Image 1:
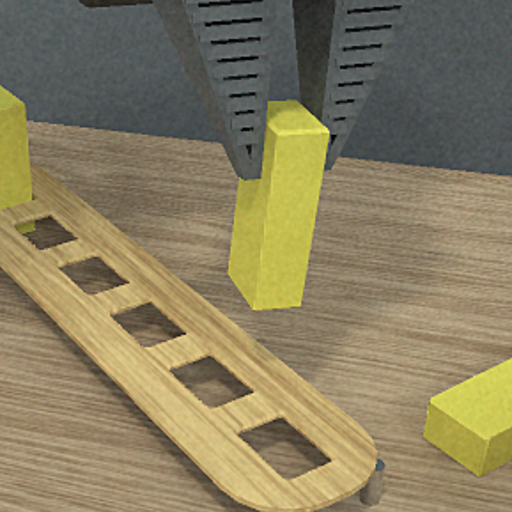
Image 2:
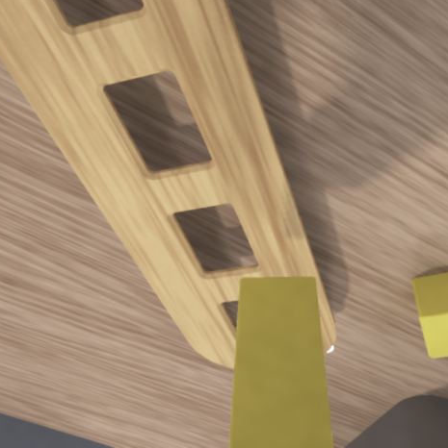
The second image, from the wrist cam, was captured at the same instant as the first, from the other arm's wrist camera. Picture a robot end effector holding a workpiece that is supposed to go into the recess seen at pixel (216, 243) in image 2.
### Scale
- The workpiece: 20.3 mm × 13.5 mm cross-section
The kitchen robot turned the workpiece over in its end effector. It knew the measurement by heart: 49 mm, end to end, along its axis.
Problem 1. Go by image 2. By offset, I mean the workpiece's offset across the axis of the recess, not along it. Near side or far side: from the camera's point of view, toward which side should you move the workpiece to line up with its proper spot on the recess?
Far side
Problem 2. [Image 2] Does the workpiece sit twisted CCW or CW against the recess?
It sits twisted 16° CW.
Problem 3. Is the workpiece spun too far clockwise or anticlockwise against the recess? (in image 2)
clockwise
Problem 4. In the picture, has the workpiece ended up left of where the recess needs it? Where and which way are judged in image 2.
No
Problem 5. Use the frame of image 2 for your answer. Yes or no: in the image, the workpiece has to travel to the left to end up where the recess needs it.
Yes
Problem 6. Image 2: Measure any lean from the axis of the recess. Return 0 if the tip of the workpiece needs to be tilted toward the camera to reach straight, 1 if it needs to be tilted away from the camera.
0
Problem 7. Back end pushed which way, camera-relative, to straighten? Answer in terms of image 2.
Away from the camera.
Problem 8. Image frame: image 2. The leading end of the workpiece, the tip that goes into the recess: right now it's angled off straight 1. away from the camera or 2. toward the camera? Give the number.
1
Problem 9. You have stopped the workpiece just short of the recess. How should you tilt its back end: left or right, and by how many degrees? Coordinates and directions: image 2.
Left, 4°
